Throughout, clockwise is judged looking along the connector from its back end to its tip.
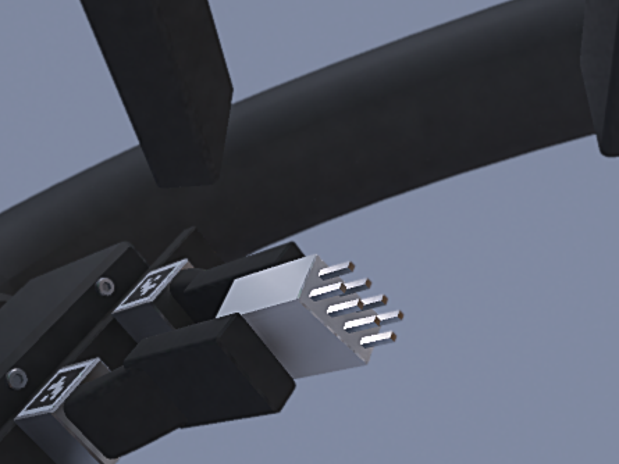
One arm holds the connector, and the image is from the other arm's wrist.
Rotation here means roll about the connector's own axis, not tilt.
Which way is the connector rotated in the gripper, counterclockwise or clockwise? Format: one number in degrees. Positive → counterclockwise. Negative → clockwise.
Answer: -11
